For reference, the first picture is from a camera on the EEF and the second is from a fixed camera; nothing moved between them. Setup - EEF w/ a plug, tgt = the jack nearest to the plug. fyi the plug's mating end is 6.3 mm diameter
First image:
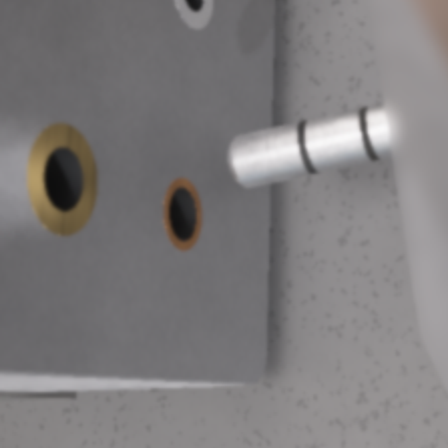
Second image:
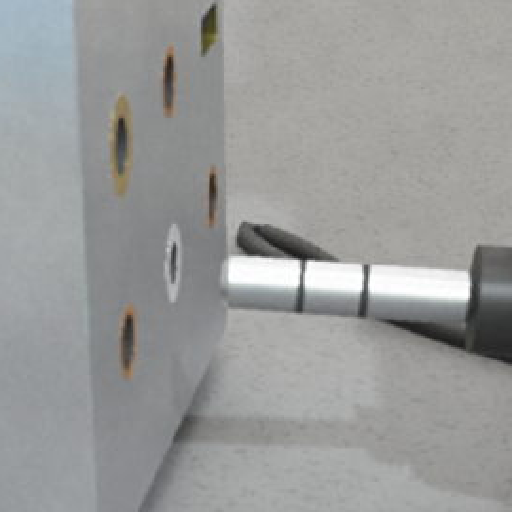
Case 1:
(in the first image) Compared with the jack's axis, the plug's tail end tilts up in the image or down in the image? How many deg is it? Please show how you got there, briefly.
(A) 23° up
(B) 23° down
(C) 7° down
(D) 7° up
Tip at (235, 163)
10 mm back along its center line: (314, 145)
If it were straight, that would be at (312, 156)
The difference has a component of 10.3 px up in the image
At about 8.54 px/mm, that's 10.3 / 8.54 = 1.2 mm
Its tail end leans asin(1.2 / 10) = 7° that way, so its tip points down in the image
=> D
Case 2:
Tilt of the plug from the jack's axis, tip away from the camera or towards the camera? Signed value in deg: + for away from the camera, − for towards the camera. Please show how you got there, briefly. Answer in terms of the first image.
If it were straight, the plug would be seen about 62° from end-on
It's seen about 69° from end-on
Its tail end leans 69 - 62 = 7° away from the camera, so its tip points towards the camera
=> -7
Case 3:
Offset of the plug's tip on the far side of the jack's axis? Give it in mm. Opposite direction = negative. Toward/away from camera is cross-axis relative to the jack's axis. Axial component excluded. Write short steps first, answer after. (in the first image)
The first image: tip at (235, 163), jack at (183, 214)
The second image: tip at (221, 281), jack at (127, 342)
Let g be the gap along the axis, d the offset away from the first image's camera, and s the offset downward in the first image
s ≈ -5.6 mm
In the first image it looks 6.4 mm out along the axis: 0.86 g + 0.51 d + 0.01 s = 6.4
In the second image it looks -7.7 mm across the axis (down is positive): 0.84 d + 0.55 s = -7.7
Solving: g = 10.8 mm, d = -5.5 mm
=> -5.5
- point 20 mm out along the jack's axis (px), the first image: (329, 202)
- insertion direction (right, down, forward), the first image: [-0.95, 0.11, 0.30]
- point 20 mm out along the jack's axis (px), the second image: (292, 348)
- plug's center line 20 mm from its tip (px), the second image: (388, 292)
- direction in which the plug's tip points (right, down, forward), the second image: [-0.99, -0.08, 0.09]
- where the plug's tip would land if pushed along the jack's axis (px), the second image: (133, 278)
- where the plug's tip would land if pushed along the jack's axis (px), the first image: (156, 171)
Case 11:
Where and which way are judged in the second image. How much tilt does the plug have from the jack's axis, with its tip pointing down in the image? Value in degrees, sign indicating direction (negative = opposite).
-2
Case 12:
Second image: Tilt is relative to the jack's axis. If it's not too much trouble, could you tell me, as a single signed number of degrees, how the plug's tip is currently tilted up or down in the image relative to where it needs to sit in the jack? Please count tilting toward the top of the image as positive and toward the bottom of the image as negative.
+2°
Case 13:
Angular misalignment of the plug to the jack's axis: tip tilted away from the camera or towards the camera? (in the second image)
towards
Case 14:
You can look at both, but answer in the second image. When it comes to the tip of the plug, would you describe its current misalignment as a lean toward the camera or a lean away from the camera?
Toward
